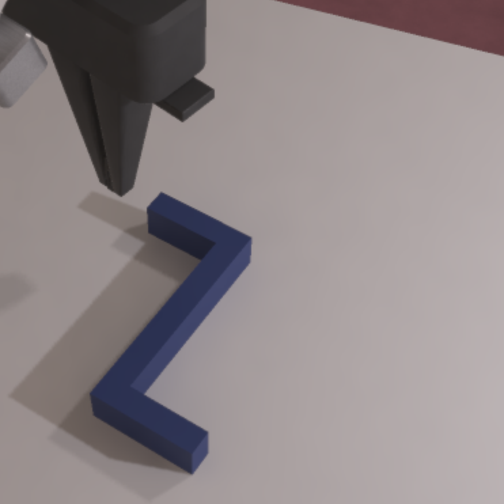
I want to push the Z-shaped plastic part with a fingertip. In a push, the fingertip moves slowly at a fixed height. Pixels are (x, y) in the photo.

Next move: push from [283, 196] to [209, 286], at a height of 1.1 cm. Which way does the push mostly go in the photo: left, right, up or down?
down

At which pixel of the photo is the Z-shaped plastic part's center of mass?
[175, 323]

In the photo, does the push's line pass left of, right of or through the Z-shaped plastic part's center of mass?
Through it

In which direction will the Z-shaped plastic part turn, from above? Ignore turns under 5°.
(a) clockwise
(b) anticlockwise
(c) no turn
c
